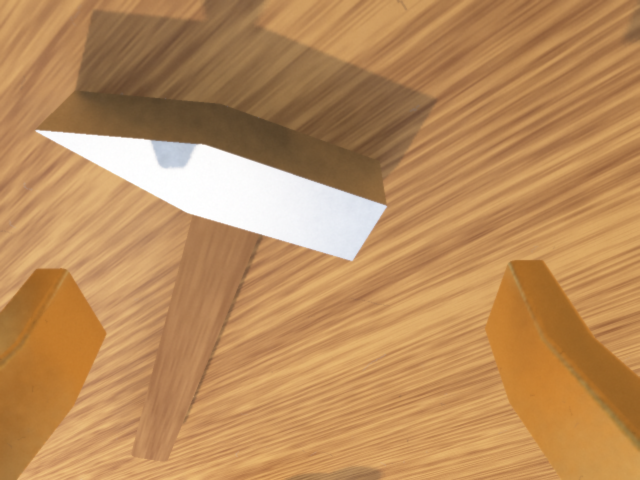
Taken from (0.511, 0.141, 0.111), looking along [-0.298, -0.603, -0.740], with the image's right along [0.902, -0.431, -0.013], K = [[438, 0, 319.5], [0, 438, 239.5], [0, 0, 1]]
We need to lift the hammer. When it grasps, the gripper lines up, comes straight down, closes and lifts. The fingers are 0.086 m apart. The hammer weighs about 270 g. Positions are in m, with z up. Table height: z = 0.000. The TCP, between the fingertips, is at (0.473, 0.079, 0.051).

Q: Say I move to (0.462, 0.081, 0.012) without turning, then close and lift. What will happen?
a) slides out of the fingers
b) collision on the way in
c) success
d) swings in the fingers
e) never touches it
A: c

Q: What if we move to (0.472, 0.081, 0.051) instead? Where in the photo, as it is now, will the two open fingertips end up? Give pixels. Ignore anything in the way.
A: (77, 301) and (485, 295)

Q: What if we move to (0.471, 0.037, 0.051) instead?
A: (198, 396) and (517, 394)

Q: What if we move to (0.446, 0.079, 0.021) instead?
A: (59, 247) and (363, 241)

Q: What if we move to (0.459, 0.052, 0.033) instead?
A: (146, 323) and (444, 319)

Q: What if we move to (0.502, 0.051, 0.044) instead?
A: (272, 317) and (631, 312)

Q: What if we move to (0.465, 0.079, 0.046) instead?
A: (70, 296) and (450, 291)
